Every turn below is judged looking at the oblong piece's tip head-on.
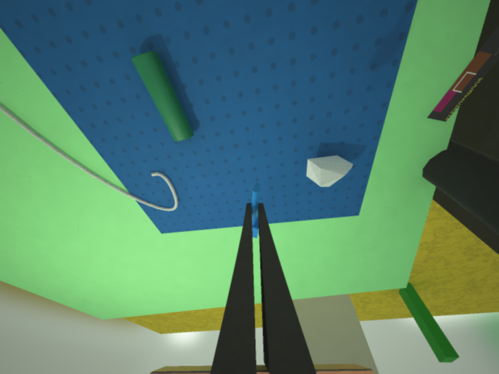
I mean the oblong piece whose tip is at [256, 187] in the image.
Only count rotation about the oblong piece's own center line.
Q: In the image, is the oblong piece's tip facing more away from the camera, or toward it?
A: Toward

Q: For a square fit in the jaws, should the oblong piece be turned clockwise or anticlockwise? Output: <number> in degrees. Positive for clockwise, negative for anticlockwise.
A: -19.1

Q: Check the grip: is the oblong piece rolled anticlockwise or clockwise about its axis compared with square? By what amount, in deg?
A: 19.1° clockwise
